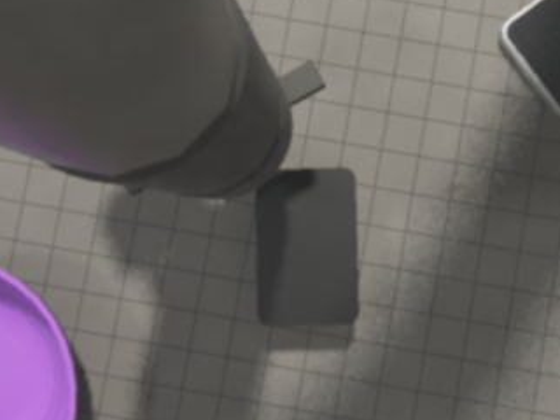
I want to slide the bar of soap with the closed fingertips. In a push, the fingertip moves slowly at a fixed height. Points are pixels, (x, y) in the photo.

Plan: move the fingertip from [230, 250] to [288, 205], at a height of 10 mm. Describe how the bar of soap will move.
It slides, and turns clockwise by about 30° (seen from above).
